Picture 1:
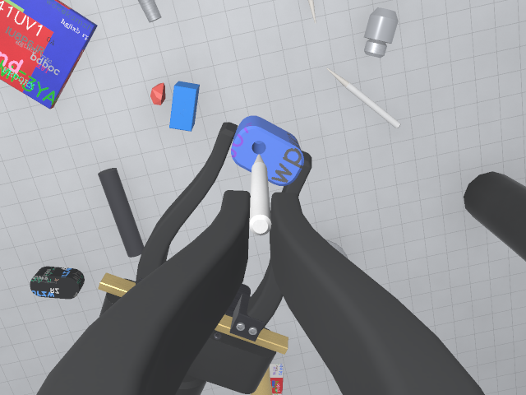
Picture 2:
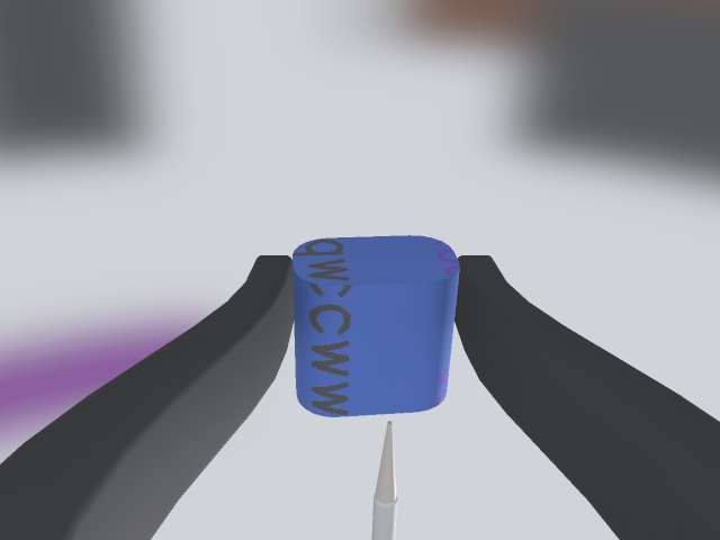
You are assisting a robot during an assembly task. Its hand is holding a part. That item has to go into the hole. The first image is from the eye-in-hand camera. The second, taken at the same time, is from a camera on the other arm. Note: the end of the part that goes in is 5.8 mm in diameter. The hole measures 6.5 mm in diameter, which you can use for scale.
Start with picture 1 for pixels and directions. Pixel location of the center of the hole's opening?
(258, 147)
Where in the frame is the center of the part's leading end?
(259, 155)
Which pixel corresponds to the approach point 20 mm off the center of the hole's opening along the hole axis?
(259, 157)
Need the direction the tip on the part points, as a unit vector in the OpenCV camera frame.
[-0.01, -0.30, 0.95]
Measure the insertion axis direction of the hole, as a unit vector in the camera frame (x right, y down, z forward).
[-0.01, -0.30, 0.95]
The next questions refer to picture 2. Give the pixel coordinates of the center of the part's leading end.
(389, 422)
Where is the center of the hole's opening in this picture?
(393, 381)
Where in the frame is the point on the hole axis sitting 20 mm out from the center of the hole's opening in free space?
(390, 445)
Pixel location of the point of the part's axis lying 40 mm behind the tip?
(383, 535)
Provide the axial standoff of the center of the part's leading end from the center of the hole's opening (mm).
11.6 mm
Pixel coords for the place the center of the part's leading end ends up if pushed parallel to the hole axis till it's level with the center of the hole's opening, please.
(392, 384)
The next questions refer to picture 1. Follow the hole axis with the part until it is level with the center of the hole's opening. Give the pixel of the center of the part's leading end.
(258, 150)
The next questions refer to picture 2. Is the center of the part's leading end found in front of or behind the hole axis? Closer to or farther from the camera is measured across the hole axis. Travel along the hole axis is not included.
In front
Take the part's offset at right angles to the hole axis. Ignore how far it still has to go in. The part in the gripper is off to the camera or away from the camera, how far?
To the camera, 1.2 mm.
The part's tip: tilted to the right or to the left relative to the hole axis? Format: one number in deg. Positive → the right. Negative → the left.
0
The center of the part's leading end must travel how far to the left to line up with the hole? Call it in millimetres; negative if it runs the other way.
-0.4
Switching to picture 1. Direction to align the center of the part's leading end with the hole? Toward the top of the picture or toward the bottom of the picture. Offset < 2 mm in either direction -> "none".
none
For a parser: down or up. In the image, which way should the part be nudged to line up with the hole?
up
